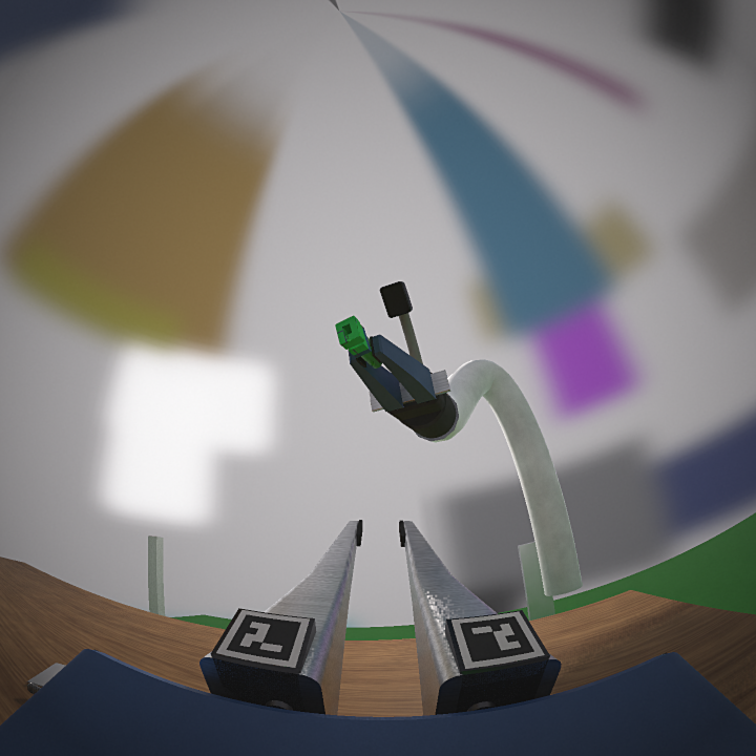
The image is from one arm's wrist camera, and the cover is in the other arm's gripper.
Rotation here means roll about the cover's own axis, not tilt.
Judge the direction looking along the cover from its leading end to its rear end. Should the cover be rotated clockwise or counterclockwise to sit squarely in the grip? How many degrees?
8 degrees clockwise
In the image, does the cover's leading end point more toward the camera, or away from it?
Toward
